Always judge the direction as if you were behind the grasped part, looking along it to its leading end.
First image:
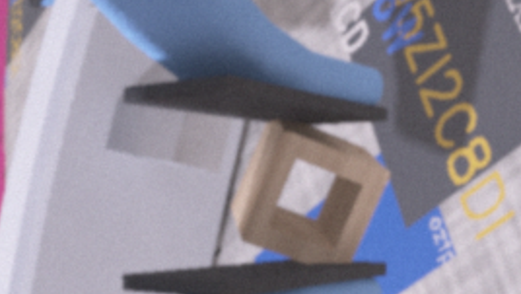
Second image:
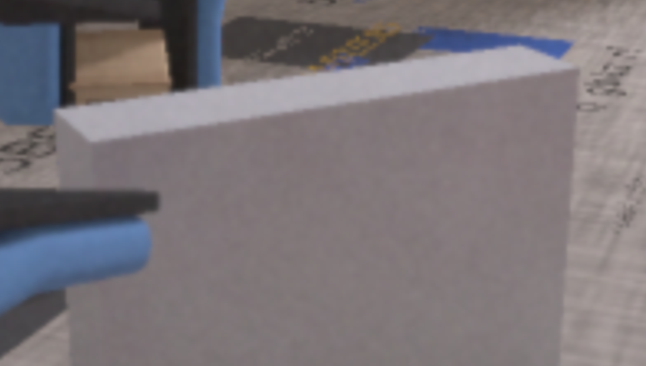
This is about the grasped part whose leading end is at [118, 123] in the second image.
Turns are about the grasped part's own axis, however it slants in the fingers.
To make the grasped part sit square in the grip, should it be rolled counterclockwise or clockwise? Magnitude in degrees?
Counterclockwise, 20°
